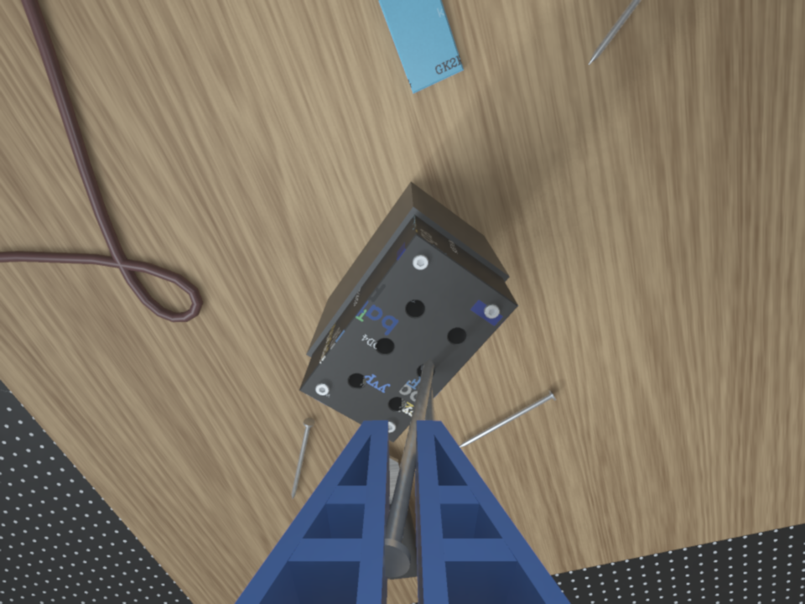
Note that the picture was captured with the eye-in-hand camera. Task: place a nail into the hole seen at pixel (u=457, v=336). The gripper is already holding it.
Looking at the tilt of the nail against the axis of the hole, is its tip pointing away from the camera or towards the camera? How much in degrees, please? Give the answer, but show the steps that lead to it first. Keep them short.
Tip at (430, 358)
50 mm back along its center line: (397, 514)
If it were straight, that would be at (448, 532)
The difference has a component of 20.6 px towards the camera
At about 4.62 px/mm, that's 20.6 / 4.62 = 4.5 mm
Its rear end leans asin(4.5 / 50) = 5° that way, so its tip points away from the camera
Answer: 5° away
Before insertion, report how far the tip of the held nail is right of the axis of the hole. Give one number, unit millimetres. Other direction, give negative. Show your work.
Tip at (430, 358), hole at (457, 336)
Gap along the axis ≈ 15.4 mm
Pushed straight in, it lands at (427, 330)
Its miss has a component of 28.4 px left
Scale that way ≈ 3.43 px/mm
Offset = 28.4 / 3.43 = 8.3 mm
Answer: -8.3
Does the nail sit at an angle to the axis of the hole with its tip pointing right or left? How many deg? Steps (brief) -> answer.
Tip at (430, 358)
50 mm back along its center line: (397, 514)
If it were straight, that would be at (448, 532)
The difference has a component of 46.0 px left
At about 6.5 px/mm, that's 46.0 / 6.5 = 7.1 mm
Its rear end leans asin(7.1 / 50) = 8° that way, so its tip points right
Answer: 8° right
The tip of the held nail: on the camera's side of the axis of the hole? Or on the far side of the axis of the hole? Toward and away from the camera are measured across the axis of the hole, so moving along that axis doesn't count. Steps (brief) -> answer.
Tip at (430, 358), hole at (457, 336)
Gap along the axis ≈ 15.4 mm
Pushed straight in, it lands at (427, 330)
Its miss has a component of 10.4 px towards the camera
Scale that way ≈ 3.0 px/mm
Offset = 10.4 / 3.0 = 3.5 mm
Answer: camera's side
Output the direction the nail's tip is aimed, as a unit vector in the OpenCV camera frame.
[0.16, -0.35, 0.92]
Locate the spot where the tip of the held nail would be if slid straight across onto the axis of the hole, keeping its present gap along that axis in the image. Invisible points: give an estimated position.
(463, 364)
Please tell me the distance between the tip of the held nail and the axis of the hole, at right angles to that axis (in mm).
9.0
